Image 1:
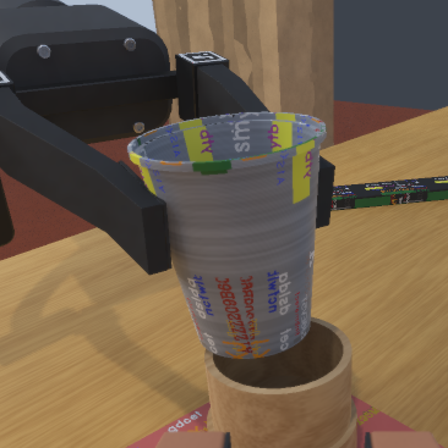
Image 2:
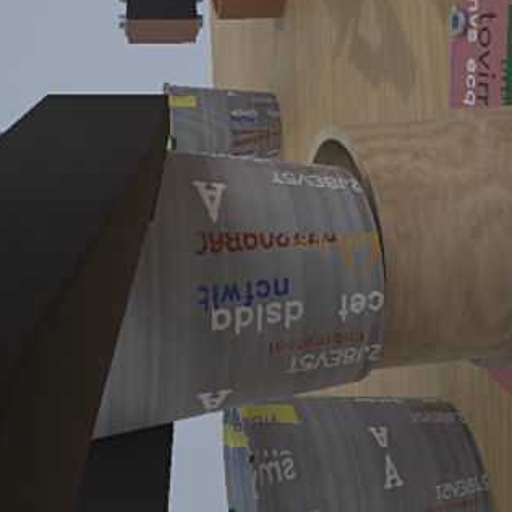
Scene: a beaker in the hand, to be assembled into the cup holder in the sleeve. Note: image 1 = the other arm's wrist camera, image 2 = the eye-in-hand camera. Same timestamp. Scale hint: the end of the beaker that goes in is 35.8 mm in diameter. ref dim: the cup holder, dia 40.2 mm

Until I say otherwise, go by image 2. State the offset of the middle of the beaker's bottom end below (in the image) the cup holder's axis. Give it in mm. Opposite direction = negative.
4.7
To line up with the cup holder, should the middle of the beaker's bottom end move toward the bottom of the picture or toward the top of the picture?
up
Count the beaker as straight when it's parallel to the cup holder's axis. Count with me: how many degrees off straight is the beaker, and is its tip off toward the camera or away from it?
2 degrees, away from the camera.
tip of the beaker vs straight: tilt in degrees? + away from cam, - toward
+2°
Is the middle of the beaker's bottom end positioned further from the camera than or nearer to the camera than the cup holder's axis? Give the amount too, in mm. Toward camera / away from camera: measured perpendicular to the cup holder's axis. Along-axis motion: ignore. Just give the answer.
nearer, 10.5 mm
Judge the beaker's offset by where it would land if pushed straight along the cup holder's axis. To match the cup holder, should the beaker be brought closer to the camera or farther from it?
Farther
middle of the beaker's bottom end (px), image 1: x=254, y=326
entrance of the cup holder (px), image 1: x=278, y=349
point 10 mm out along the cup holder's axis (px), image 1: x=276, y=321
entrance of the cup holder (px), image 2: x=337, y=243
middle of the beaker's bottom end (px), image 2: x=340, y=270
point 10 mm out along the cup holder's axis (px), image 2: x=286, y=247
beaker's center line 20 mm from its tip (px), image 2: x=228, y=275
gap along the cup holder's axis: 3.4 mm
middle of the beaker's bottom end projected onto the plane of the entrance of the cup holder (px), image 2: x=359, y=268
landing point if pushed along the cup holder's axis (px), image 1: x=255, y=335
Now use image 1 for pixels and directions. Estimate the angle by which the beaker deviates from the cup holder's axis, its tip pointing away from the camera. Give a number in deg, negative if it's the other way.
1
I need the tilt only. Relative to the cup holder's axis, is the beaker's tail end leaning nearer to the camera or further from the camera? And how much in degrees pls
nearer, 1°
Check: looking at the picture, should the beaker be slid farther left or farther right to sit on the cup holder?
Farther right
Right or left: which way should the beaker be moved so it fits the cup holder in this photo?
right
